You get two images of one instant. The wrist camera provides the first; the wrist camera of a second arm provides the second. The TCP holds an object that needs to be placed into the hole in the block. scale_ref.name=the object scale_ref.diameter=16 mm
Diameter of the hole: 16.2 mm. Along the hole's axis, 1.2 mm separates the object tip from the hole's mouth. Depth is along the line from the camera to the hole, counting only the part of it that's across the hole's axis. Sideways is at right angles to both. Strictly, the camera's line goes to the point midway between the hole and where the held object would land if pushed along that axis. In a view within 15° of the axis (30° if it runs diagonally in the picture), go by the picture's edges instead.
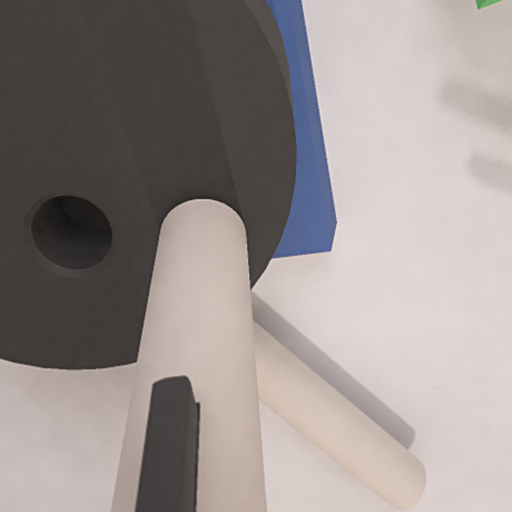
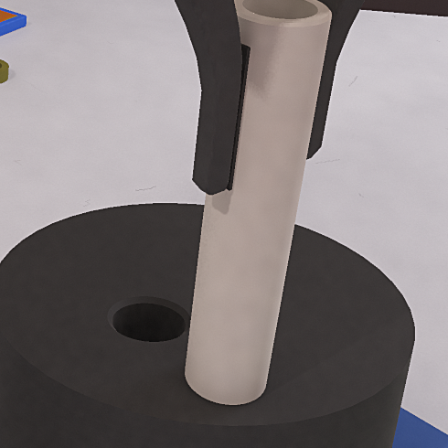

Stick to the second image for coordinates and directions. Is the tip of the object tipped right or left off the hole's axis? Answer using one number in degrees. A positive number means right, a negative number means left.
-1.1

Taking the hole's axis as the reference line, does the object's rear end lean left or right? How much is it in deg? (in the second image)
1.1 deg right

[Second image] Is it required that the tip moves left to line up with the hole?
yes

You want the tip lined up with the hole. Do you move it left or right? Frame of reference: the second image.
left

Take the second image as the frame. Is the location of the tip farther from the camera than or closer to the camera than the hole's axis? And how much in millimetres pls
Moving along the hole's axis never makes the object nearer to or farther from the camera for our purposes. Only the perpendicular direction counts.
20.0 mm closer

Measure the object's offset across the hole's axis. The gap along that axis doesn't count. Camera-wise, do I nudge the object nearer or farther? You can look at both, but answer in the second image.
farther

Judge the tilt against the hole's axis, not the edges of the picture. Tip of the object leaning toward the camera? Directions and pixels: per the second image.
No

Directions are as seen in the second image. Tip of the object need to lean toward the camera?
Yes

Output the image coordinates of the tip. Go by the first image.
(203, 237)

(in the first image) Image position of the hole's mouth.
(69, 236)

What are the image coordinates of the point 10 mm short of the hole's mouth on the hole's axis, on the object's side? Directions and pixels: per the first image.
(50, 264)

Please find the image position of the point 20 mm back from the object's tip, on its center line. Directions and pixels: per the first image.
(199, 308)

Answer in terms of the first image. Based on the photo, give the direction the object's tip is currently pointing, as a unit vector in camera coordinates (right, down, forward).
[0.01, -0.34, 0.94]

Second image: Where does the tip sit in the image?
(225, 376)

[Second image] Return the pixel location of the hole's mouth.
(149, 318)

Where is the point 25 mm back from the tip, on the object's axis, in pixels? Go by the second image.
(240, 272)

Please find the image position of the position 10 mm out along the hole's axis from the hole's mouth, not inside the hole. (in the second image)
(151, 278)

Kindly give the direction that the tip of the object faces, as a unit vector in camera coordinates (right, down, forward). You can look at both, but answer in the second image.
[-0.03, 0.87, 0.50]

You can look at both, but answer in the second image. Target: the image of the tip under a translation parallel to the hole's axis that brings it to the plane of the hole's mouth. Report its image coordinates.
(224, 381)

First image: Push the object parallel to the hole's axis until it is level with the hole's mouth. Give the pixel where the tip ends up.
(203, 233)
